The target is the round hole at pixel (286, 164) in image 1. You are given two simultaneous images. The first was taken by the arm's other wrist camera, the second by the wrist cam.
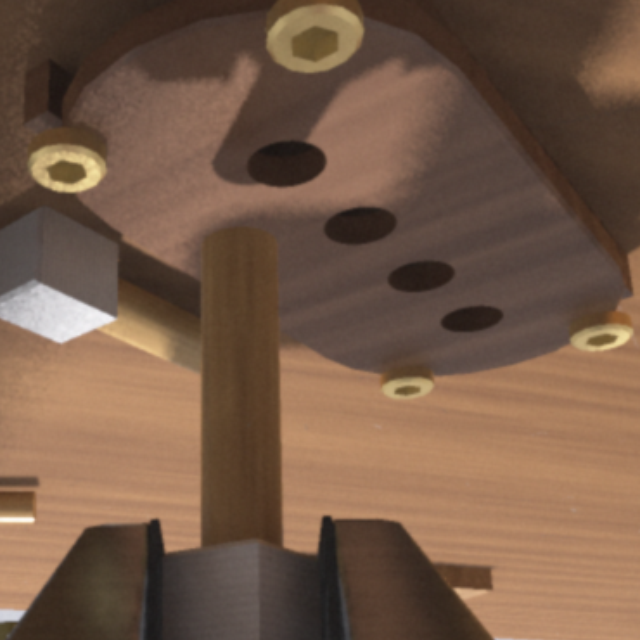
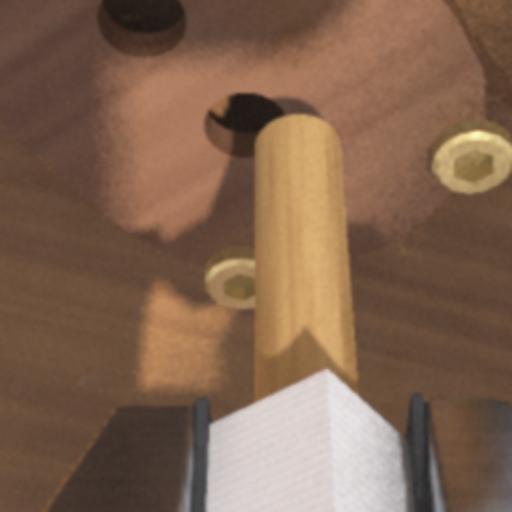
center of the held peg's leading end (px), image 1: (239, 246)
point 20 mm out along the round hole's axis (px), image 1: (295, 382)
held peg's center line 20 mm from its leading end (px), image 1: (241, 467)
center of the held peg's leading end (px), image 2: (297, 148)
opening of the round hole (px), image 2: (245, 125)
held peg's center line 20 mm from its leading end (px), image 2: (304, 344)
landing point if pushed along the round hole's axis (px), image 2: (296, 98)
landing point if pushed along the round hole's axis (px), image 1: (237, 184)
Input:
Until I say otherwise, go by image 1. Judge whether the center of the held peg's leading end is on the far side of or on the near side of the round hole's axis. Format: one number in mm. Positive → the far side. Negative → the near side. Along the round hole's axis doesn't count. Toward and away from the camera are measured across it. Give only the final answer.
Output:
+2.5
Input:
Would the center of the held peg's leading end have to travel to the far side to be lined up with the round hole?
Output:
no
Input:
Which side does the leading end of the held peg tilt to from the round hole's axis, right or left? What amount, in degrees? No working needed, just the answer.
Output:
1° right
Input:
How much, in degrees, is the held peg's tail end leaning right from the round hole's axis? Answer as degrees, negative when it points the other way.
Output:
-1
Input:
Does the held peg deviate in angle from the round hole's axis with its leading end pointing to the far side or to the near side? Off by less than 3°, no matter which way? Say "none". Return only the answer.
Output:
none
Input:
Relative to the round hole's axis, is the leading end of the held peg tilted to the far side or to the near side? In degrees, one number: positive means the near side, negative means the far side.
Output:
+1
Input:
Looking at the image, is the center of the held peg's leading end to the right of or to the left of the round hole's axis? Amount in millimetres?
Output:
4.2 mm left
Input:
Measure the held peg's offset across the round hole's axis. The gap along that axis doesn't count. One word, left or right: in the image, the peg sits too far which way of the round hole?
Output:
left
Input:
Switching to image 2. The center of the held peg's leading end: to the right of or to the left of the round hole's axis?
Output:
right
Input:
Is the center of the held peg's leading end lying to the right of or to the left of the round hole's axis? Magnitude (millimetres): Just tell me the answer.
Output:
4.1 mm right
